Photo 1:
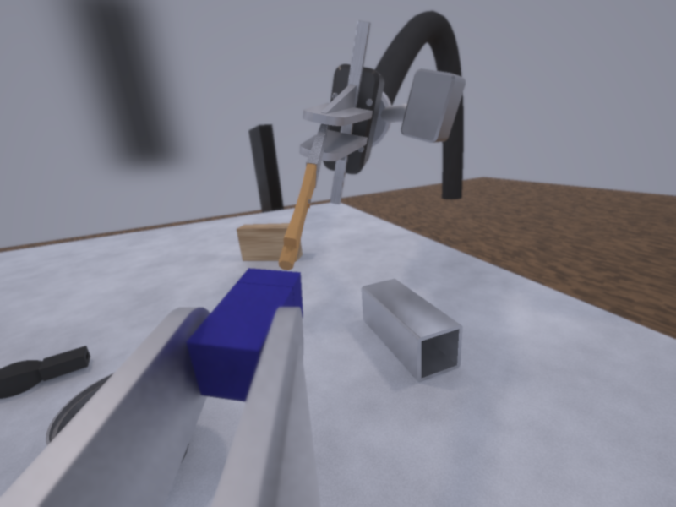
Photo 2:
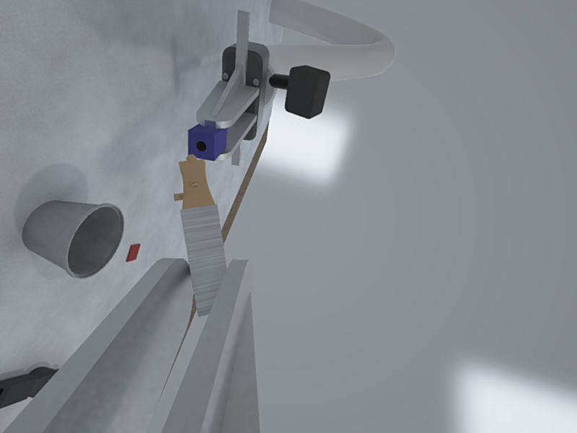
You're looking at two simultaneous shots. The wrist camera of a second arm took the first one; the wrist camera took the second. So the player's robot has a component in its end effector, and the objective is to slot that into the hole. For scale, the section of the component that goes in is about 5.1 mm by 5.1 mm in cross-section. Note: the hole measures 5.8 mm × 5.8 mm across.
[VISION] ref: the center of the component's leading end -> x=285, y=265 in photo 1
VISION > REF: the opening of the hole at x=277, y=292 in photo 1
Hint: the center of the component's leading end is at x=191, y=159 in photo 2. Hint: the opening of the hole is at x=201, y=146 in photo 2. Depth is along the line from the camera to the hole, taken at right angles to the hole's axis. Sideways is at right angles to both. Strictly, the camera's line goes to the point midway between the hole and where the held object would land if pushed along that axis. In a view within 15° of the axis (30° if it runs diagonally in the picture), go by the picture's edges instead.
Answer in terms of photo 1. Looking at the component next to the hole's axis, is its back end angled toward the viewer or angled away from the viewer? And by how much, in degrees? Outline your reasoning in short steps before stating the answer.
Tip at x=285, y=265
50 mm back along its center line: x=310, y=179
If it were straight, that would be at x=317, y=216
The difference has a component of 30.2 px toward the viewer
At about 2.02 px/mm, that's 30.2 / 2.02 = 15.0 mm
Its back end leans asin(15.0 / 50) = 17° that way, so its tip points away from the viewer
Answer: 17° toward

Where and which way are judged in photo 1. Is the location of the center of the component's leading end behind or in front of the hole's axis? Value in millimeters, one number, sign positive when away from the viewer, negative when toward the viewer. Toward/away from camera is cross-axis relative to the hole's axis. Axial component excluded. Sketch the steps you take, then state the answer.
Photo 1: tip at x=285, y=265, hole at x=277, y=292
Photo 2: tip at x=191, y=159, hole at x=201, y=146
Let g be the gap along the axis, d the offset away from photo 1's camera, and s the offset to the right in photo 1
s ≈ -2.1 mm
In photo 1 it looks 9.1 mm out along the axis: 0.62 g - 0.78 d - 0.01 s = 9.1
In photo 2 it looks 8.2 mm out along the axis: 0.4 g + 0.88 d - 0.25 s = 8.2
Solving: g = 16.3 mm, d = 1.3 mm
Answer: 1.3

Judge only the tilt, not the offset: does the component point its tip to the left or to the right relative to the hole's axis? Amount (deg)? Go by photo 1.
13° right

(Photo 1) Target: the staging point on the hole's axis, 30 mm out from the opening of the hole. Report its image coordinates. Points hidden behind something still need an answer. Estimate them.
x=302, y=248

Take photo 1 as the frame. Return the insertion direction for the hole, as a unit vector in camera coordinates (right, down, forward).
[-0.16, 0.44, -0.89]

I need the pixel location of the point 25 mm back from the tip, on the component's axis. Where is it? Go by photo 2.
x=194, y=179

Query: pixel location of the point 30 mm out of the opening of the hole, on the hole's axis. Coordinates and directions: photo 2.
x=181, y=162

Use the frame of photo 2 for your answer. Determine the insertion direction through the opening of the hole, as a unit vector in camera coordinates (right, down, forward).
[0.02, -0.49, 0.87]

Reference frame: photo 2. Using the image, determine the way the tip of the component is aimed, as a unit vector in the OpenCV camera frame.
[-0.34, -0.54, 0.77]

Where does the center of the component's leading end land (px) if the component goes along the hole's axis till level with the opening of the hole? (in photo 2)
x=201, y=150

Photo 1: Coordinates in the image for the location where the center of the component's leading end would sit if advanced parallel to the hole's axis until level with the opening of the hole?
x=269, y=291
